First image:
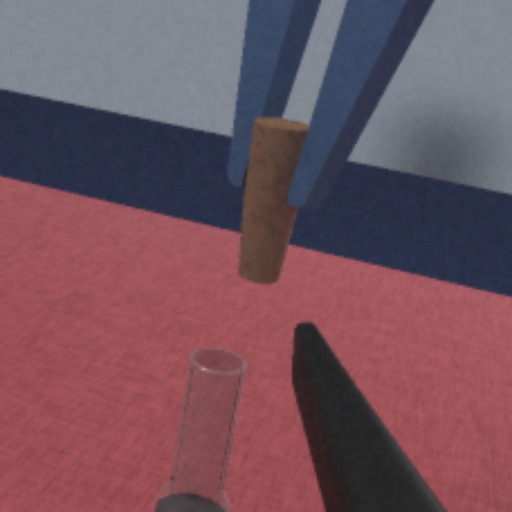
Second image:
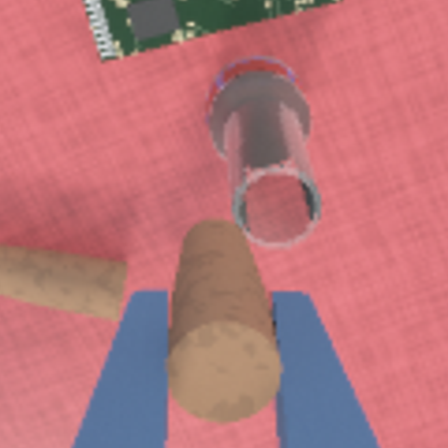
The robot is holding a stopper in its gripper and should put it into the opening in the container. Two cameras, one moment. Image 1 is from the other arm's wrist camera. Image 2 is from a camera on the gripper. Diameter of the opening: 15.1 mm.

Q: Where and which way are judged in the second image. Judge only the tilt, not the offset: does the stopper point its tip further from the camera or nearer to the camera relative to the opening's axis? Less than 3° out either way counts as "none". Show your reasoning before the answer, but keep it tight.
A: If it were straight, the stopper would be seen about 25° from end-on
It's seen about 23° from end-on
Its tail end leans 25 - 23 = 2° nearer to the camera, so its tip points further from the camera
Answer: none
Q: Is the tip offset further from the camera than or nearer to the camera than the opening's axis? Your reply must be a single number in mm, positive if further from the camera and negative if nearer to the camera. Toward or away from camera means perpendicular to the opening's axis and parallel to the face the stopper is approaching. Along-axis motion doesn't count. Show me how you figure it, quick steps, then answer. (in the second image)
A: The second image: tip at (215, 249), opening at (277, 208)
The first image: tip at (258, 275), opening at (218, 360)
Let g be the gap along the axis, d the offset away from the second image's camera, and s the offset to the right in the second image
s ≈ -12.2 mm
In the second image it looks 4.8 mm out along the axis: 0.39 g + 0.92 d + 0.06 s = 4.8
In the first image it looks 24.8 mm out along the axis: 0.91 g + 0.37 d + 0.2 s = 24.8
Solving: g = 33.2 mm, d = -8.1 mm
Answer: -8.1
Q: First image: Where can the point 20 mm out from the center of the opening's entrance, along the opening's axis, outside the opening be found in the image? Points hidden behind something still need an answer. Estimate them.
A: (228, 299)
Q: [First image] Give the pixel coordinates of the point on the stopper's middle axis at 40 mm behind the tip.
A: (282, 134)
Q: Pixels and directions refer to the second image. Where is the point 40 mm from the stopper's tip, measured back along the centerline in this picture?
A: (223, 364)
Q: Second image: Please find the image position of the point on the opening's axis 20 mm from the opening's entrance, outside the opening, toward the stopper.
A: (285, 250)
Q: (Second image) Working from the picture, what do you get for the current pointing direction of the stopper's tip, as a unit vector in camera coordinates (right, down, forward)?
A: [-0.01, -0.37, 0.93]
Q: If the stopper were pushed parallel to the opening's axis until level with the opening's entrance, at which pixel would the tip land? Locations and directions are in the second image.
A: (210, 178)
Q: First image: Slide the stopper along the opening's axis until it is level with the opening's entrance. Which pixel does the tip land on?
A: (238, 383)
